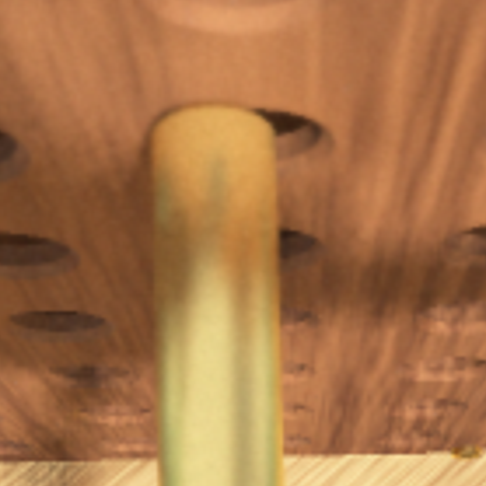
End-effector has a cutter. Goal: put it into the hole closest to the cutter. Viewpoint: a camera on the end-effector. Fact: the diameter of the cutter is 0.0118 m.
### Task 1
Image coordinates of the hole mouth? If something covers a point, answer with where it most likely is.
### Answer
[250, 147]

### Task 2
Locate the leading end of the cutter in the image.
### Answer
[213, 125]

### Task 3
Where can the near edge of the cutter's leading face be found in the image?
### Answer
[212, 101]

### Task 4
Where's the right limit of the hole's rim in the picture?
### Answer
[321, 147]

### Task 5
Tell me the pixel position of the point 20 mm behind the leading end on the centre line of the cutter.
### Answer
[217, 325]

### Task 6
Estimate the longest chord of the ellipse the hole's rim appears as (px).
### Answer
142

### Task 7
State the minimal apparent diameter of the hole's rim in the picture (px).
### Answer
61

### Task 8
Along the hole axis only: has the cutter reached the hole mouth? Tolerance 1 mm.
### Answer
yes

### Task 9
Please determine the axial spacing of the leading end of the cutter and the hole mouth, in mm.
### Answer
0.4

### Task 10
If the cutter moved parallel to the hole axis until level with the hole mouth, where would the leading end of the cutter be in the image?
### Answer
[213, 122]

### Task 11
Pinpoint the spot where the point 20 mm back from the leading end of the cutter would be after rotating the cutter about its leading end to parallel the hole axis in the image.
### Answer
[216, 328]

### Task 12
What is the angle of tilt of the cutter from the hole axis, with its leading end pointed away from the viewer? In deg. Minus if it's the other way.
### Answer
2.4

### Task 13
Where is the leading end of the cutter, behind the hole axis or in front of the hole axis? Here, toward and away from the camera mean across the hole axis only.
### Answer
in front

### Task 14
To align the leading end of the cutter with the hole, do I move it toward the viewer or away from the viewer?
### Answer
away

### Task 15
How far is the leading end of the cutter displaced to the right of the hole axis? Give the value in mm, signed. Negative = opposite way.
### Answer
-3.6
